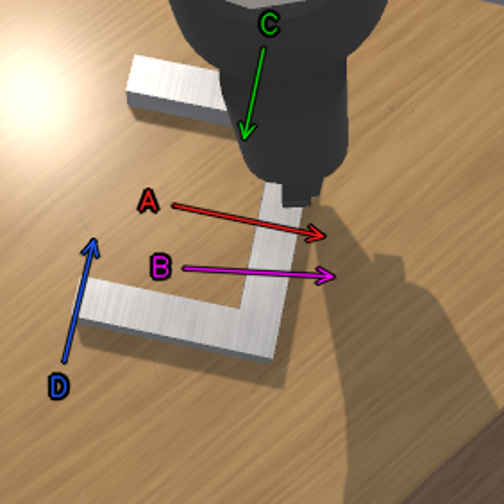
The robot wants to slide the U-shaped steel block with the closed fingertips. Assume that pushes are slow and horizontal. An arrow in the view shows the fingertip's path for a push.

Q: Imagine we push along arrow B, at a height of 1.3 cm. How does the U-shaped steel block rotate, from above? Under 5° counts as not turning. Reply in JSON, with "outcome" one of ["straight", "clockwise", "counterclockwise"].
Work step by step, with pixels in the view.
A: The push goes from (184, 268) to (332, 276).
In the view, it goes mostly right.
The center of mass is at (226, 212).
The push's line passes below the center of mass.
Pushing right, below the center of mass, turns it counterclockwise.
Answer: {"outcome": "counterclockwise"}
